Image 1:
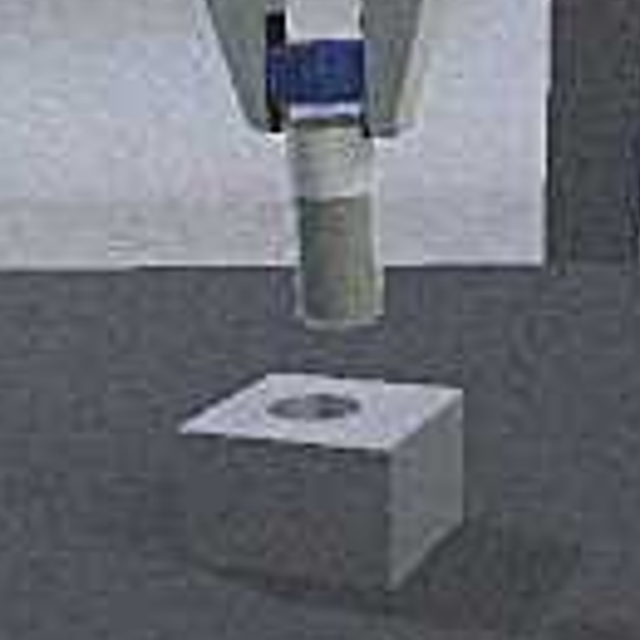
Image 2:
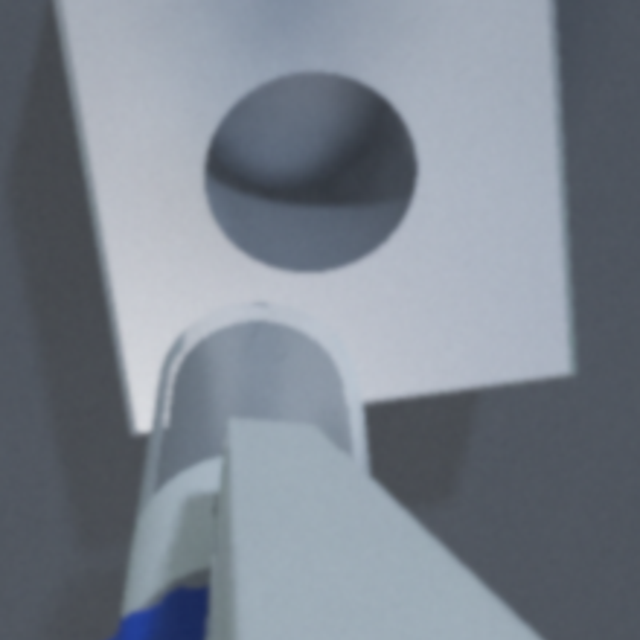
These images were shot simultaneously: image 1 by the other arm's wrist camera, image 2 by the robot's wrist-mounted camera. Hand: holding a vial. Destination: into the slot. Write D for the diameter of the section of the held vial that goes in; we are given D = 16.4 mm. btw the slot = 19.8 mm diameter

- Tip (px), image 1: (340, 316)
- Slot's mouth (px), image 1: (315, 407)
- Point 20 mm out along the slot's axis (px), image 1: (311, 312)
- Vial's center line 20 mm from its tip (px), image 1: (334, 213)
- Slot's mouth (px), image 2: (310, 175)
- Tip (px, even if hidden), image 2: (258, 388)
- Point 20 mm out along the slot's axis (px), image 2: (333, 262)
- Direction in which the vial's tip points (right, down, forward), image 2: [0.03, -0.37, 0.93]
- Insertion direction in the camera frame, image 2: [-0.04, -0.37, 0.93]
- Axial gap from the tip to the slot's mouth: 21.3 mm
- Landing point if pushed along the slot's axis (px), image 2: (245, 281)
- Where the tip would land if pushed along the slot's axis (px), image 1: (343, 421)
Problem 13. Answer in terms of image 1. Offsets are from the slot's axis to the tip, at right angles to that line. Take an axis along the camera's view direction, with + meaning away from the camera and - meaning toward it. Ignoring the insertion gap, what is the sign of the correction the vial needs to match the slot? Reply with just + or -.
+
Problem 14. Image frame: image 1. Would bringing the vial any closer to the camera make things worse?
Yes
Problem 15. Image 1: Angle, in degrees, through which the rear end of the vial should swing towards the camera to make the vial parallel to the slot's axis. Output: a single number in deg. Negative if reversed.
-3
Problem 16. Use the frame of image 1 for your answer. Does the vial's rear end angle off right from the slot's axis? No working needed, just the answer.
No
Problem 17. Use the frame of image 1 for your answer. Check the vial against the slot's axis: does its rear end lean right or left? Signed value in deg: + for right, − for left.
-2
